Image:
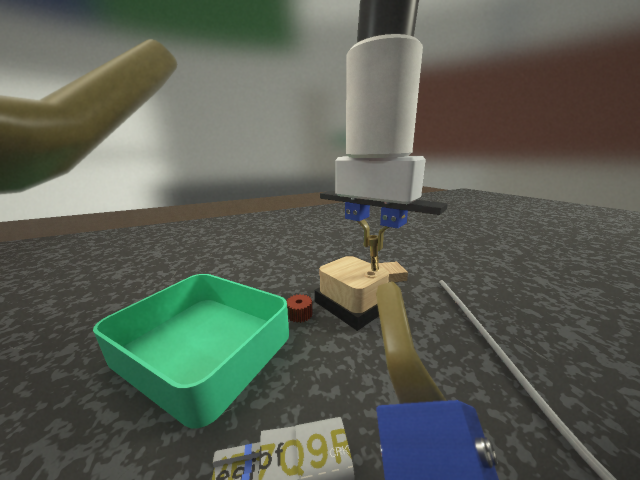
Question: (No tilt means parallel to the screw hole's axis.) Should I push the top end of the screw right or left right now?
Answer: Right

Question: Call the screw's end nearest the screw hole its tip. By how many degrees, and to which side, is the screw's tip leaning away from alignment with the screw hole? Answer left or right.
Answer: 6 degrees, right

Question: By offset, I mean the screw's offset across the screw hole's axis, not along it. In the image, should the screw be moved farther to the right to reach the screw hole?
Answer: No
